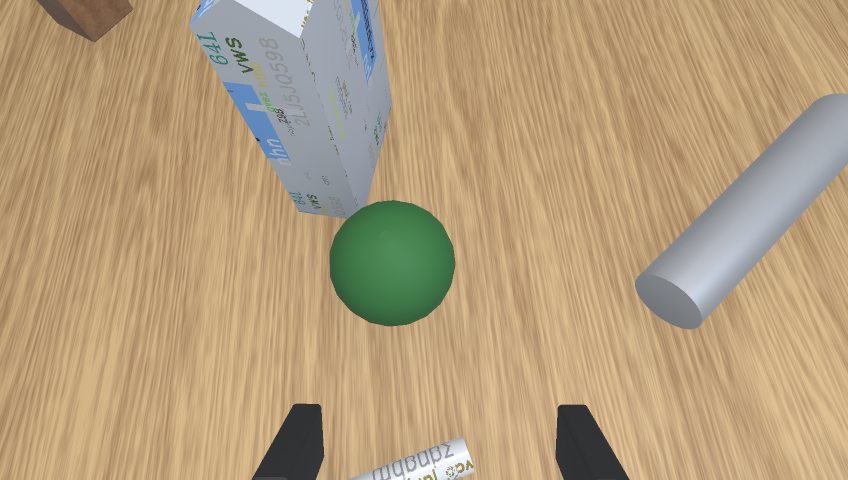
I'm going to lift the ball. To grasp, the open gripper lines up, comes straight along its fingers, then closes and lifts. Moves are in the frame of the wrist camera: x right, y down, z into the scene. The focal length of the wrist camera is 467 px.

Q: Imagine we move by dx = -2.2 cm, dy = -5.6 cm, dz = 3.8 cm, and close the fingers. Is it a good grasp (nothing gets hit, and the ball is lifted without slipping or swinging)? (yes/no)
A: no

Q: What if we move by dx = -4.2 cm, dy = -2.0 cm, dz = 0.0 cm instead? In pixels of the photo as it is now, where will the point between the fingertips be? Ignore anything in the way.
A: (321, 377)

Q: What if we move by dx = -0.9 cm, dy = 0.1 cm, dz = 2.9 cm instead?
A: (416, 404)

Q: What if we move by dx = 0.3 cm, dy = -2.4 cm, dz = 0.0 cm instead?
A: (446, 365)

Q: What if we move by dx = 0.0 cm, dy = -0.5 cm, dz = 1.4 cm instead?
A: (437, 404)

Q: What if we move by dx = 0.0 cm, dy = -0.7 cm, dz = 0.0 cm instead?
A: (440, 412)

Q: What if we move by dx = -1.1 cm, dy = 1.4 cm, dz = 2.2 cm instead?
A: (409, 443)
